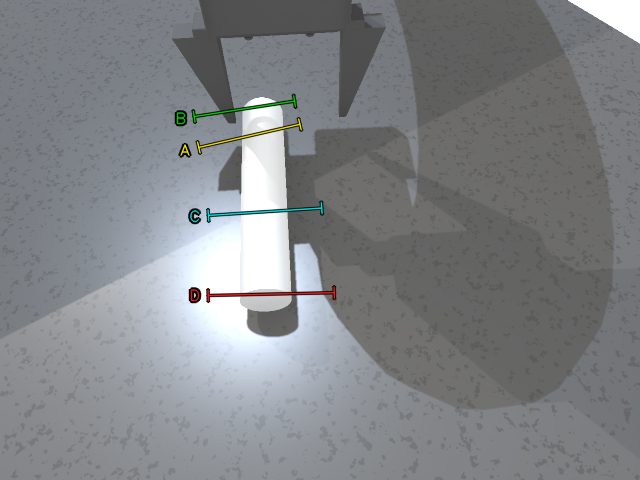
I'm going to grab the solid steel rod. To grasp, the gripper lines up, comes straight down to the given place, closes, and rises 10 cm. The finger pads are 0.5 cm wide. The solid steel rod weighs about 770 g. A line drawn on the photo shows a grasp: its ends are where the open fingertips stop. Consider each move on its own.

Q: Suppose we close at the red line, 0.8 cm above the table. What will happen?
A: It swings in the fingers, since they grip too far from its center of mass.

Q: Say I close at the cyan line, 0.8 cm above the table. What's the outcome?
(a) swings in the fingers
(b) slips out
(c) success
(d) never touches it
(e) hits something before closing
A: c
